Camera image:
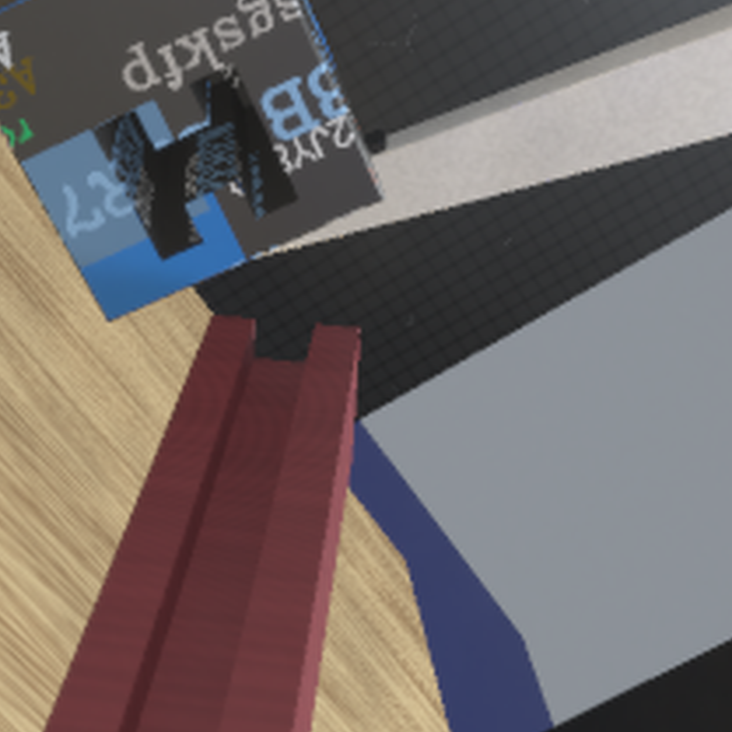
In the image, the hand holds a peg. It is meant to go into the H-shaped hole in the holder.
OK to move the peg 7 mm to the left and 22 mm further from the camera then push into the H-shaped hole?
Not yet. That move goes the wrong way. Swing the peg's tail end 10 degrees to the right, pivoting on its tip. Turn it 26 degrees anticlockwise, as seen from its tail end. Move the peg 7 mm to the left and 22 mm nearer to the camera. Then slide it straight in.

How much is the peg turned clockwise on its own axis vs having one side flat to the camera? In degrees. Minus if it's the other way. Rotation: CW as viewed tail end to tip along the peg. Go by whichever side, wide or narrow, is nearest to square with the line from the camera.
-11

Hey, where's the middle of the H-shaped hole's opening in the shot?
(196, 165)

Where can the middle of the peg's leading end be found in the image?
(282, 387)

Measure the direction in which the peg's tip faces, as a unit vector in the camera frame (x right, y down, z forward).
[0.16, -0.40, 0.90]

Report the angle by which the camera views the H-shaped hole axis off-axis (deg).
18

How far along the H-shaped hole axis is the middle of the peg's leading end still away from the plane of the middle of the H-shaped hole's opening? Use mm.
3 mm

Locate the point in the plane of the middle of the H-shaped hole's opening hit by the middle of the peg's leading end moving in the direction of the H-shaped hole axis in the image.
(281, 373)

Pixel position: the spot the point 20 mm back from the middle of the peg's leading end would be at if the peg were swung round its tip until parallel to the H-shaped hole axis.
(296, 499)

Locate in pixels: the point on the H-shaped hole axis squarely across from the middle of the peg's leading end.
(196, 175)
